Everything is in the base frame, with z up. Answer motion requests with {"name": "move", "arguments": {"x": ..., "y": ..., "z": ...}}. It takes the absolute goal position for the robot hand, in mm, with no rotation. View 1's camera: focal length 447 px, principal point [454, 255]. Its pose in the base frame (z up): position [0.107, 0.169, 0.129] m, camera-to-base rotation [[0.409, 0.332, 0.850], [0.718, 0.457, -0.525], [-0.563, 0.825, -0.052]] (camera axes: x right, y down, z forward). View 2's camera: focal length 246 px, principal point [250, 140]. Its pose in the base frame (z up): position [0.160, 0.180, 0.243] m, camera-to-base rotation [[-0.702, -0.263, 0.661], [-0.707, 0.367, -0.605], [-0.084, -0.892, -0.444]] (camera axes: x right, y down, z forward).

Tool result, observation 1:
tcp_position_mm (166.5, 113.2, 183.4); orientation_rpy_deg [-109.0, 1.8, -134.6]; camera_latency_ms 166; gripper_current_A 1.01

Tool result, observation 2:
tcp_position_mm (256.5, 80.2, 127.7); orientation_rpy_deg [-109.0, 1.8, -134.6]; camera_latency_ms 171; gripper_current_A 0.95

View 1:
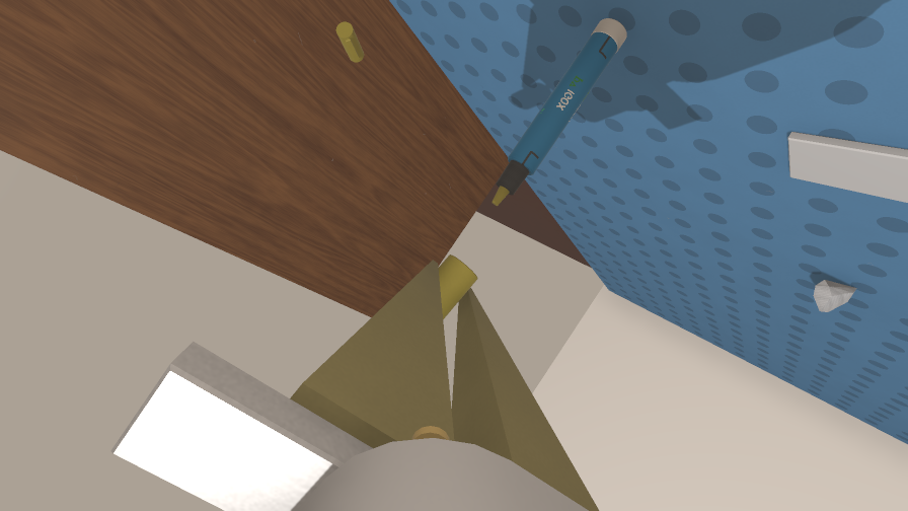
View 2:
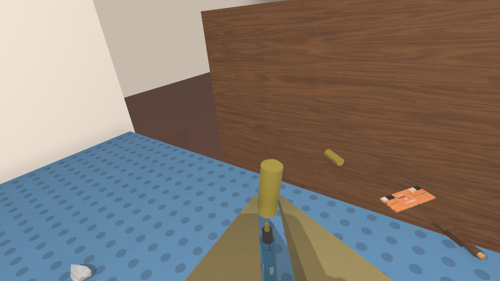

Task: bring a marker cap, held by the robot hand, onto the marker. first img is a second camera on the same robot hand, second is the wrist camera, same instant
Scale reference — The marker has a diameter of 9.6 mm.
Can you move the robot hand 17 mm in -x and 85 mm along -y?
{"name": "move", "arguments": {"x": 239.5, "y": -4.8, "z": 127.7}}
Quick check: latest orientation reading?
[-109.0, 1.8, -134.6]
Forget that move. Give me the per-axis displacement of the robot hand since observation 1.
(90.0, -33.0, -55.7)
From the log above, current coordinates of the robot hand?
(256.5, 80.2, 127.7)
